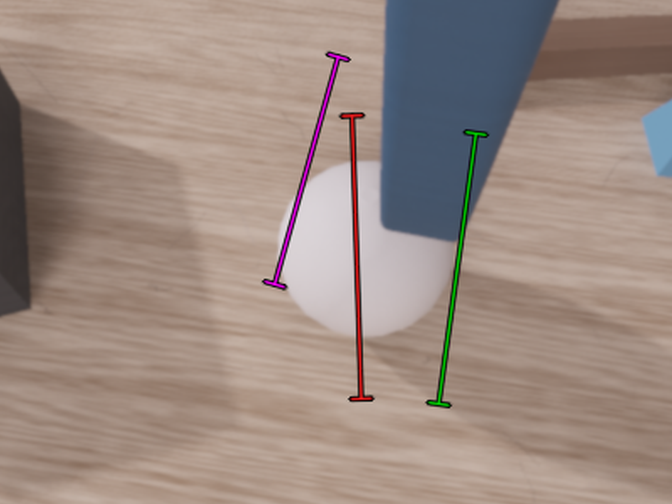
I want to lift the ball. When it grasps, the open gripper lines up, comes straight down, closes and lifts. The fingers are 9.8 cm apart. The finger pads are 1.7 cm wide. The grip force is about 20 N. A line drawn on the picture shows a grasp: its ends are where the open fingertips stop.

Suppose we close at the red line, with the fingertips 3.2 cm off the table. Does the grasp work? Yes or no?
Yes
